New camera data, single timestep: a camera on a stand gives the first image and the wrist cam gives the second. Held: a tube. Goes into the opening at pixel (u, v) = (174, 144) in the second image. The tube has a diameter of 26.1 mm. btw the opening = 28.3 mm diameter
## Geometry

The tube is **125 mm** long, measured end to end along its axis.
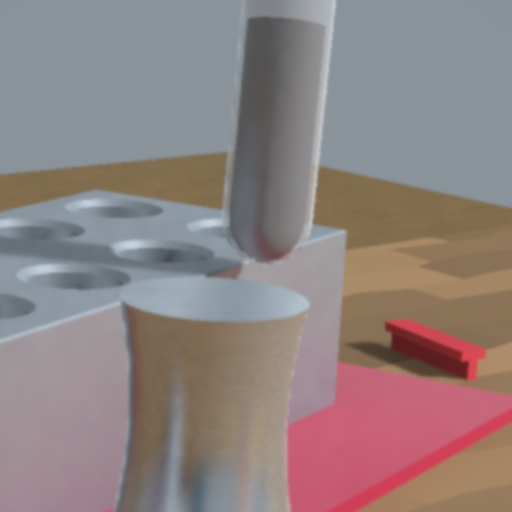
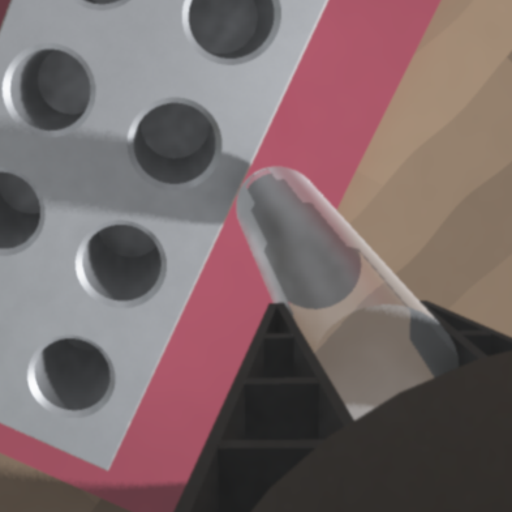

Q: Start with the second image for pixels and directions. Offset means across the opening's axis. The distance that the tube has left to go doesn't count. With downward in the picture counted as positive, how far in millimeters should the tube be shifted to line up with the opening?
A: -17 mm
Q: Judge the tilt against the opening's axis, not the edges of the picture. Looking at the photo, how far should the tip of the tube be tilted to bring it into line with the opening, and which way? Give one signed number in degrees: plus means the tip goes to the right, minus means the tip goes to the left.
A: 2.5°
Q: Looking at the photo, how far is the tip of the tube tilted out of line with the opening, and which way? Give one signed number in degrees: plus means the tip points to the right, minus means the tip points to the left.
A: -2.5°
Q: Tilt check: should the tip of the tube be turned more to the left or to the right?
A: right
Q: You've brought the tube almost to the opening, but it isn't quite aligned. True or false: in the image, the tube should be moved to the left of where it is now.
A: True
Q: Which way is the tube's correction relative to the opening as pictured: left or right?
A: Left
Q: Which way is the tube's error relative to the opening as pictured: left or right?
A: Right
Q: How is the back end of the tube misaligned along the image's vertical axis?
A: Tilted down
